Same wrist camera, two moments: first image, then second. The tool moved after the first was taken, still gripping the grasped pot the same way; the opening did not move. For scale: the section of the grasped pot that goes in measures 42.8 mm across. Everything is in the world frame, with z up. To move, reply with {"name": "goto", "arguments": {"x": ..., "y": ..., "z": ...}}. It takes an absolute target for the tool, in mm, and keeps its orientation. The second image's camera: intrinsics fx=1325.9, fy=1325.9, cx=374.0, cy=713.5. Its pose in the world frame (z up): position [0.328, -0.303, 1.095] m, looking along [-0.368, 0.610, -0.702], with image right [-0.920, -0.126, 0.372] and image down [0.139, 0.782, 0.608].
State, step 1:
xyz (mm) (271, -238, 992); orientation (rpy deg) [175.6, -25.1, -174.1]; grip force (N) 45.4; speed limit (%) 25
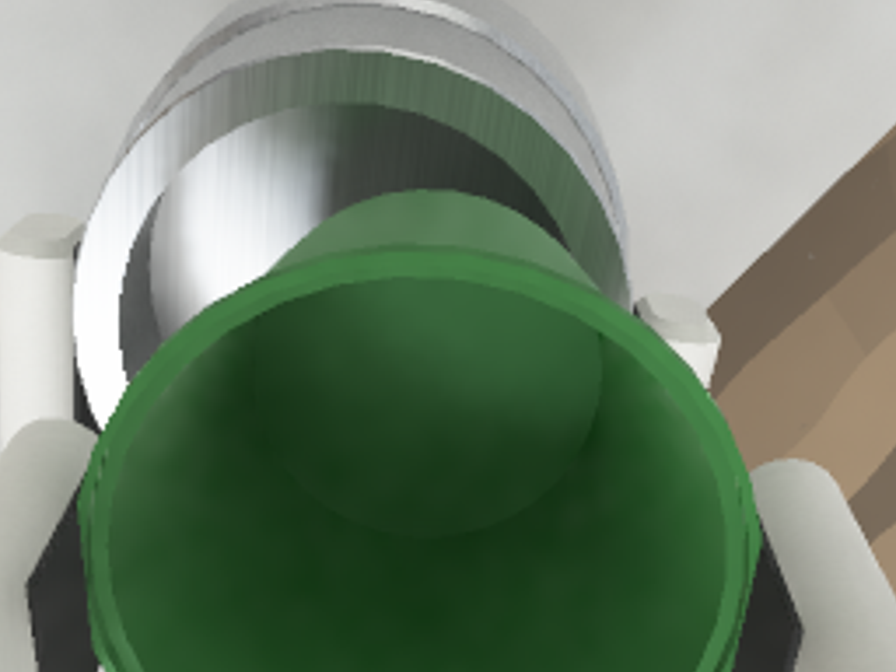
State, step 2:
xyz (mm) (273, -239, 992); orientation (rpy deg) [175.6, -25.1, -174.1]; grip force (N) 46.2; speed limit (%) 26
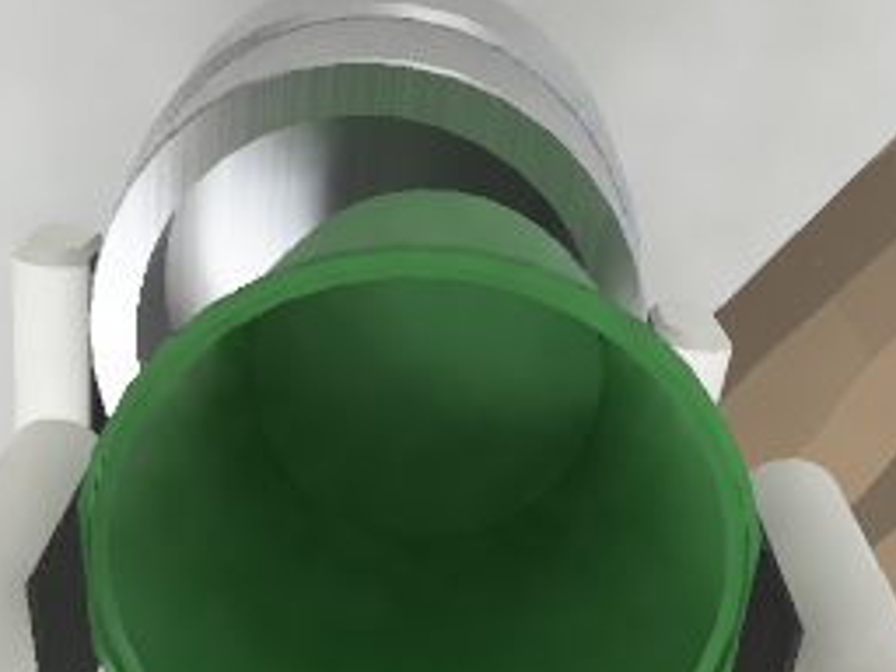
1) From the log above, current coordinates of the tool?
(273, -239, 992)
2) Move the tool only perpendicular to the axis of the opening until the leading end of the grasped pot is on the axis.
{"name": "goto", "arguments": {"x": 280, "y": -239, "z": 989}}
